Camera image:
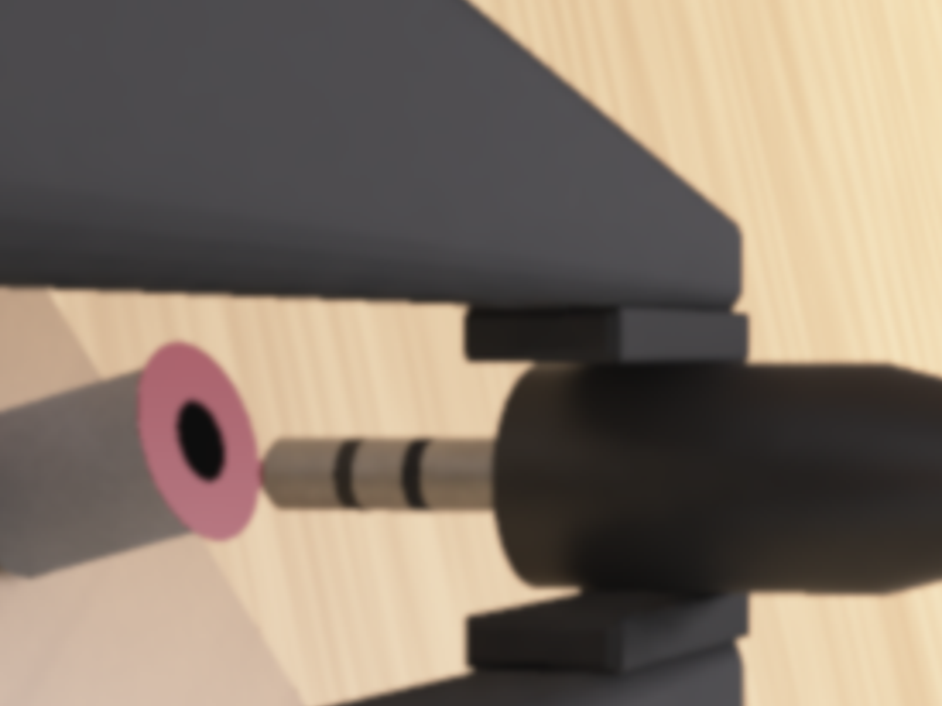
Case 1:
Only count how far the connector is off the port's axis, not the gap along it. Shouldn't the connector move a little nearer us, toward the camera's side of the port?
No
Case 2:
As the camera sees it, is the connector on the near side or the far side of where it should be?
the near side
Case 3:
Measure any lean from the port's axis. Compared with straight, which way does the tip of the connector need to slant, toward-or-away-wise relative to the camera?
Toward the camera
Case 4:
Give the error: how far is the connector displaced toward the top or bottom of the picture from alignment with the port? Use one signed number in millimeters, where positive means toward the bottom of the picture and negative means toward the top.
+2.5 mm
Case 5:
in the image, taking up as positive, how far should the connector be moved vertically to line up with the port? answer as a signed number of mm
+2.5 mm
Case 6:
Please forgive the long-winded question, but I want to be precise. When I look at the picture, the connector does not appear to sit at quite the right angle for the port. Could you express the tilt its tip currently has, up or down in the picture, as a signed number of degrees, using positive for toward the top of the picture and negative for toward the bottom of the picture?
+15°
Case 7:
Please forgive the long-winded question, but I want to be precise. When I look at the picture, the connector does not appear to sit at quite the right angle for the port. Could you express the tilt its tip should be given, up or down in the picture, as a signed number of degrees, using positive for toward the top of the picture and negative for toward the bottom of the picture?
-15°
